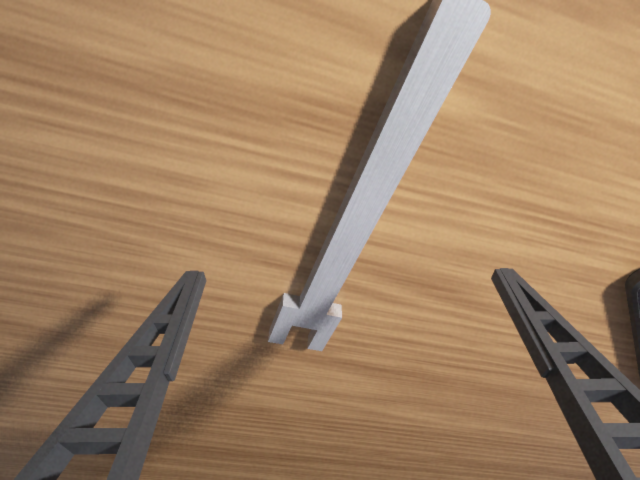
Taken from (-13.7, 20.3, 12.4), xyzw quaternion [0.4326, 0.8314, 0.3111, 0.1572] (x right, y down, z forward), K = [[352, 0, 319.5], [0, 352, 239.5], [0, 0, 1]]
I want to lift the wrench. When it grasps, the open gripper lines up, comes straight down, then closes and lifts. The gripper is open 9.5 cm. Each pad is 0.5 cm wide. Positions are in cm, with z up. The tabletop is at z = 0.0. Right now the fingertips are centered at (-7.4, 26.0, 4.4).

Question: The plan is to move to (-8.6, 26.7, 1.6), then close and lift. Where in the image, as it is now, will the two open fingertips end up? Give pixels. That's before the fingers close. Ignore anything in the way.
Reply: (252, 211) and (502, 209)

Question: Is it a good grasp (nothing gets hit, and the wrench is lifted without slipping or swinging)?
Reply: No.
